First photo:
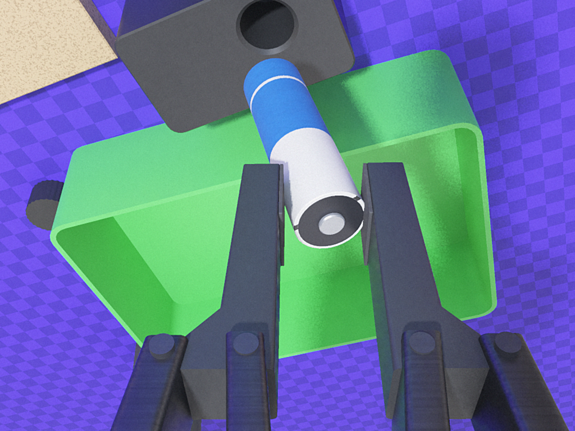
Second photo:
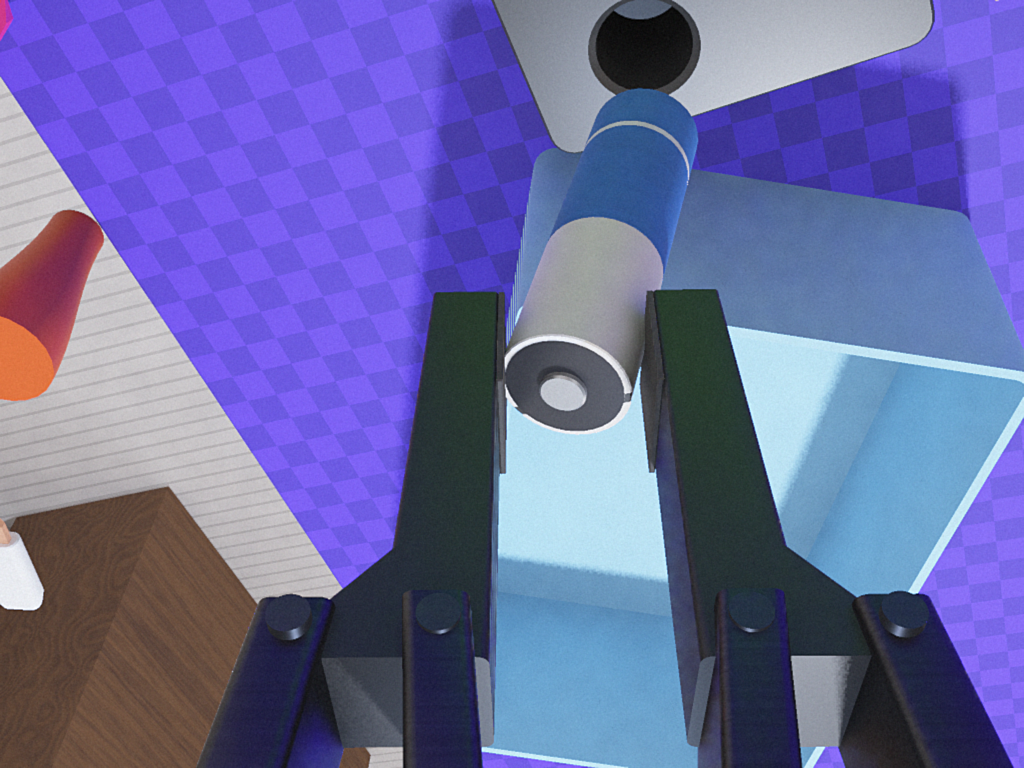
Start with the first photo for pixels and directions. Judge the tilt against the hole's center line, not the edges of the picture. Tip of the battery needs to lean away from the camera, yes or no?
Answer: No

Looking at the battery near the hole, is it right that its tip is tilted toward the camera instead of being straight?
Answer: No

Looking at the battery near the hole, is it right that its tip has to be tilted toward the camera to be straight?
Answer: Yes

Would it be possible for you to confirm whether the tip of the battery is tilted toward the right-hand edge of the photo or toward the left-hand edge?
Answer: It is tilted toward the left-hand edge.

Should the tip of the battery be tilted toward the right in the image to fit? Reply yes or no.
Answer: yes
